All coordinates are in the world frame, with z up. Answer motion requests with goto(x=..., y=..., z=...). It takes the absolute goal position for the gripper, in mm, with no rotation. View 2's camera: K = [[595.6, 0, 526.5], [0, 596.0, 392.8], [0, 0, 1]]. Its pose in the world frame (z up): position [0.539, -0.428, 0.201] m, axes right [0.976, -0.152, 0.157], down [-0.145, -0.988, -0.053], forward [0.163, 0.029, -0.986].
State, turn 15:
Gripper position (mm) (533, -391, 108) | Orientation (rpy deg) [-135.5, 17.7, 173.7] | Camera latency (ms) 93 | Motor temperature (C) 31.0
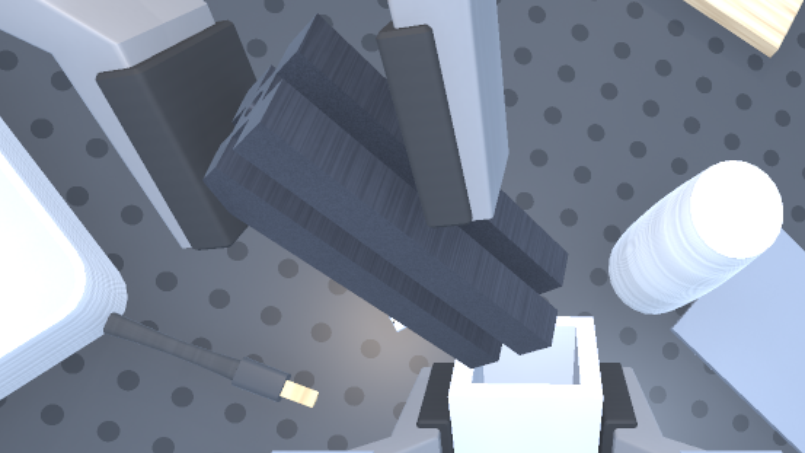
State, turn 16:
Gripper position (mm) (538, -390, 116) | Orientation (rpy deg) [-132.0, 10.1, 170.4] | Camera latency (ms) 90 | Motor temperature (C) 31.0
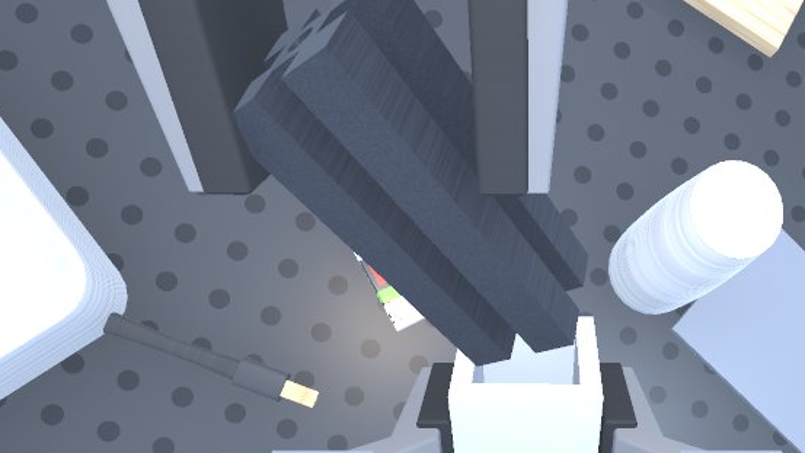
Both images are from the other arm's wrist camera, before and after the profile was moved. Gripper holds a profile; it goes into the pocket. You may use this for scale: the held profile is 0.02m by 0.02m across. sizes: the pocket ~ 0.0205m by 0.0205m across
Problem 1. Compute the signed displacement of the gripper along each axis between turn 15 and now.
(5, 1, 8)

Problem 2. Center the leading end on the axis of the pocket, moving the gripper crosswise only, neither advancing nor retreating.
goto(x=538, y=-386, z=111)
